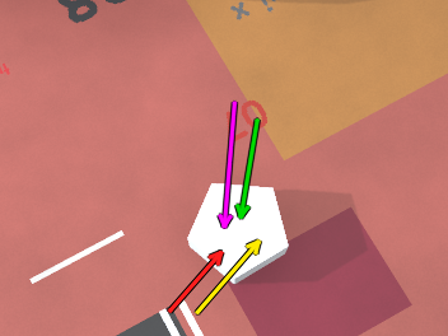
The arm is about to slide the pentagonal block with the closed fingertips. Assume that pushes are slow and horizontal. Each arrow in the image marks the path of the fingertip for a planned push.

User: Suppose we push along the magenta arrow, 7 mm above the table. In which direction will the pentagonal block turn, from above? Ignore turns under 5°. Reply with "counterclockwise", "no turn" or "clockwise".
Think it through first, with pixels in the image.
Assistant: The push goes from (234, 102) to (224, 226).
In the image, it goes mostly down.
The center of mass is at (238, 231).
The push's line passes left of the center of mass.
Pushing down, left of the center of mass, turns it counterclockwise.
Answer: counterclockwise
